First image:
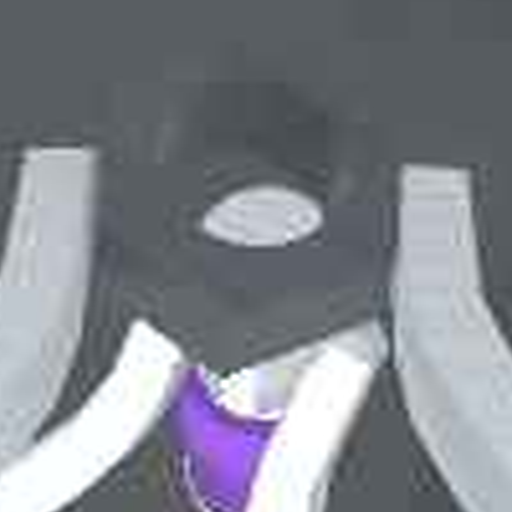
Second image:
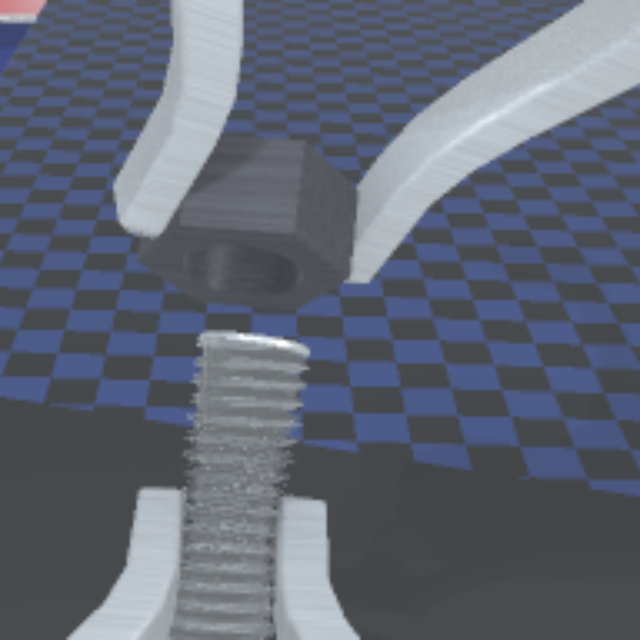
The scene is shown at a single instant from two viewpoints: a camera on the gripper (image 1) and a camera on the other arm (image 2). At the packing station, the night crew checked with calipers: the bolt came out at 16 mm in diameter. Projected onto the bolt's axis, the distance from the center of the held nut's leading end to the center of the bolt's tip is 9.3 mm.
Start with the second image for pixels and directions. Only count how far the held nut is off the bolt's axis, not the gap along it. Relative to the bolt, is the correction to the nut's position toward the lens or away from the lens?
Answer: Away from the lens

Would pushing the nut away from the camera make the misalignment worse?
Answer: No

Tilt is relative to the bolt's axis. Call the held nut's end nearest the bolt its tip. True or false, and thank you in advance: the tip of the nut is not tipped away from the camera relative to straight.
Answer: True

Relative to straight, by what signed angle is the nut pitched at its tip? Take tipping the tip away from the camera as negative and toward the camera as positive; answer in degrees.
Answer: +13.2°
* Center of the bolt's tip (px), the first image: (268, 261)
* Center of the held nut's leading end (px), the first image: (237, 231)
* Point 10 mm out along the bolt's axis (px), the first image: (271, 234)
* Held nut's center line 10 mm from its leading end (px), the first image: (249, 179)
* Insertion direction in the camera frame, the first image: [0.01, 0.38, 0.93]
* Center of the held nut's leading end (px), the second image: (242, 271)
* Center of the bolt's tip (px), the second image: (254, 341)
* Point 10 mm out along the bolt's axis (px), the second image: (263, 270)
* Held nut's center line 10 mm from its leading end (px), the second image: (250, 206)
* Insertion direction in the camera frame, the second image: [-0.13, 0.99, -0.10]
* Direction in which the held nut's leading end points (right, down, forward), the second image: [-0.13, 0.94, -0.33]
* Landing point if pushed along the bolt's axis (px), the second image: (233, 337)
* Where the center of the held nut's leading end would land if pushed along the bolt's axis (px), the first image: (236, 256)
